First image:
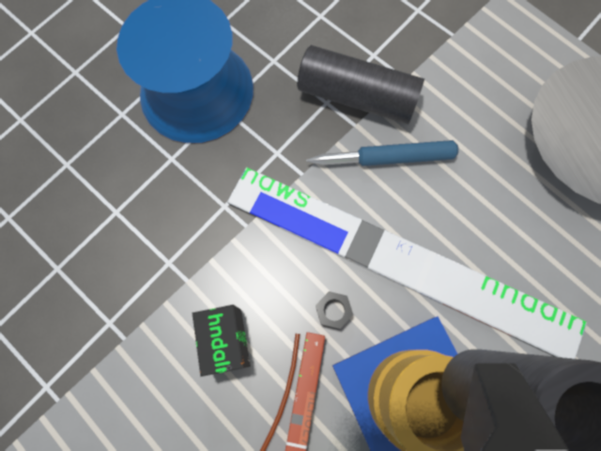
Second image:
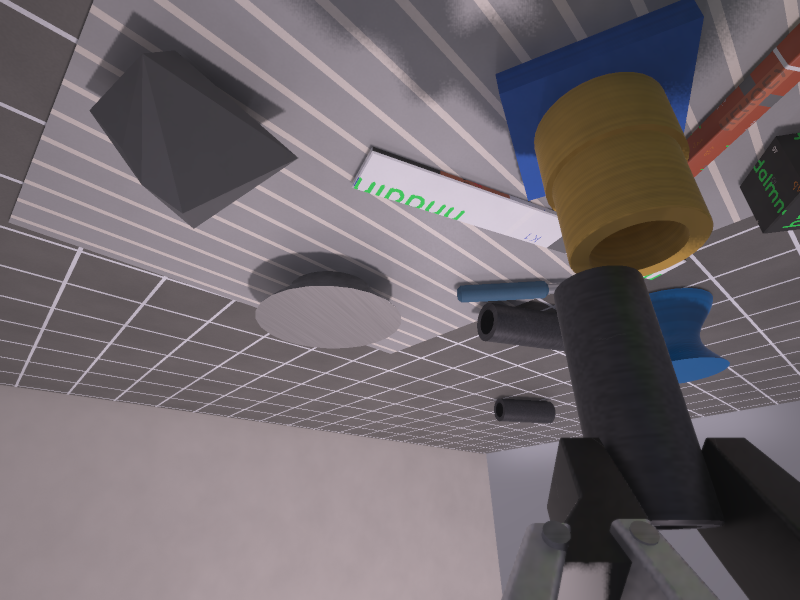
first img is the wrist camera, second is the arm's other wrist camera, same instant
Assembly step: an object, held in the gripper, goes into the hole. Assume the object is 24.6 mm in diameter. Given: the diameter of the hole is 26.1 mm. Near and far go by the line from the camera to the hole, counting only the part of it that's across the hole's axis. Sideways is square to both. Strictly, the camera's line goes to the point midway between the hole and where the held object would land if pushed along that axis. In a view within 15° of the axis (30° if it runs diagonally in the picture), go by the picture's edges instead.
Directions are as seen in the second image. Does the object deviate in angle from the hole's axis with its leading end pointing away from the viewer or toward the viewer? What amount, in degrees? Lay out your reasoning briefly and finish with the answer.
If it were straight, the object would be seen about 64° from end-on
It's seen about 61° from end-on
Its back end leans 64 - 61 = 3° toward the viewer, so its leading end points away from the viewer
Final answer: 3° away
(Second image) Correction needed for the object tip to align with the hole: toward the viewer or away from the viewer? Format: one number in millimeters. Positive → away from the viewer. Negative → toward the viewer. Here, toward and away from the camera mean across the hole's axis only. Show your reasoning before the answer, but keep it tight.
The second image: leading end at [597, 289], hole at [637, 249]
The first image: leading end at [478, 386], hole at [443, 410]
Let g be the gap along the axis, d the offset away from the second image's camera, and s the offset to the right in the second image
s ≈ -13.1 mm
In the second image it looks 7.8 mm out along the axis: 0.87 g + 0.49 d + 0.03 s = 7.8
In the first image it looks 8.1 mm out along the axis: 0.27 g - 0.78 d - 0.56 s = 8.1
Solving: g = 8.3 mm, d = 1.9 mm
Final answer: -1.9
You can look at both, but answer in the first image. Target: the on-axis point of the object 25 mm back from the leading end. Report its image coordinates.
[511, 397]
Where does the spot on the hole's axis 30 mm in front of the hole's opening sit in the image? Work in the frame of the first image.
[471, 423]
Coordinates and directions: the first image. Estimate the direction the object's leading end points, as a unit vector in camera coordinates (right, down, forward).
[0.00, 0.22, 0.98]
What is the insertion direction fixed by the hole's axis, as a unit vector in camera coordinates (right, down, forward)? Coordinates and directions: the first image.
[0.03, 0.26, 0.96]
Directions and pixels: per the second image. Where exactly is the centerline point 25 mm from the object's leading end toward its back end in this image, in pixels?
[618, 368]
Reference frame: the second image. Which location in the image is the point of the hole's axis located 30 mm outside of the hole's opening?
[669, 346]
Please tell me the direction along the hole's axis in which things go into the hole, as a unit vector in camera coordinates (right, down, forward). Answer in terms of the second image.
[-0.03, -0.89, 0.46]
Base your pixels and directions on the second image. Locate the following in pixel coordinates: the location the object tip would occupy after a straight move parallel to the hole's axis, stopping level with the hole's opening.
[590, 265]
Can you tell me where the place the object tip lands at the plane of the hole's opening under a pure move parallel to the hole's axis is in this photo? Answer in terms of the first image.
[470, 385]
